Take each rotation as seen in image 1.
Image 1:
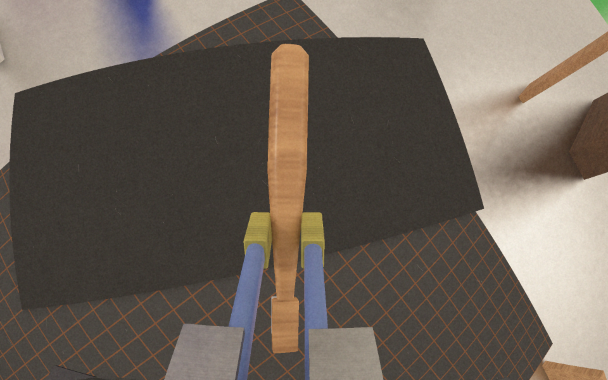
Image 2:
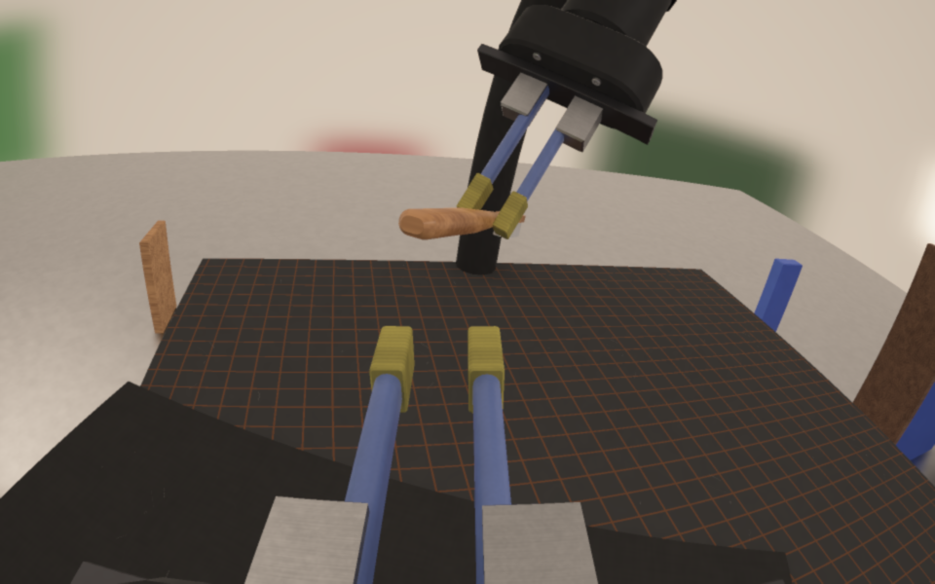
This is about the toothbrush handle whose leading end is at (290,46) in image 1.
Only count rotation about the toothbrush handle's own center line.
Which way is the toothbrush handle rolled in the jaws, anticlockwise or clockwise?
clockwise

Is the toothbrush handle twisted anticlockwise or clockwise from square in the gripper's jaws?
clockwise
